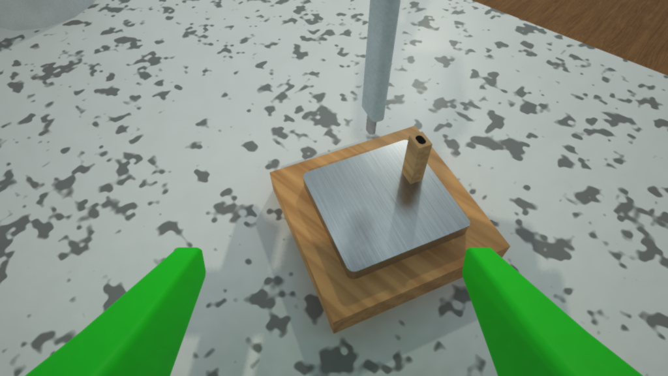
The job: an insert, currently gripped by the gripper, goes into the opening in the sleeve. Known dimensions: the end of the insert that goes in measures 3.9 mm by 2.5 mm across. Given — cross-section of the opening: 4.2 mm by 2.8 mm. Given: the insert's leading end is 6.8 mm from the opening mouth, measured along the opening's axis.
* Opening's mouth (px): (420, 139)
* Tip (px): (370, 130)
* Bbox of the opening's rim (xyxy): [415, 135, 425, 144]
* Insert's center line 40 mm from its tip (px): (383, 11)
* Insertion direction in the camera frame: [0.01, 0.60, 0.80]
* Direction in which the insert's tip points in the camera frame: [0.00, 0.61, 0.80]
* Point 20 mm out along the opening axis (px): (432, 93)
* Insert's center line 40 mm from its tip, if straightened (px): (381, 11)

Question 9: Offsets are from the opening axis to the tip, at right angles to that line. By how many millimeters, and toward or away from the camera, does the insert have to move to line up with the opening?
6.3 mm away from the camera.

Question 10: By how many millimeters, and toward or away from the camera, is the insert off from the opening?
6.3 mm toward the camera.

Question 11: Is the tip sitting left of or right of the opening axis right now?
Left

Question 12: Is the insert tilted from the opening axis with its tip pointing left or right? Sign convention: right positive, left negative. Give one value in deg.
-1

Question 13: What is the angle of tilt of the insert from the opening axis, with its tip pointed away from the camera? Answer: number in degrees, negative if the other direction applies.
0

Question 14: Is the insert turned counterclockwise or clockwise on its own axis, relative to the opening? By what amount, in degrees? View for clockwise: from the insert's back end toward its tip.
Hard to tell from this view: probably between 7 deg clockwise and 23 deg counterclockwise. I'd look again from closer, or from another side.
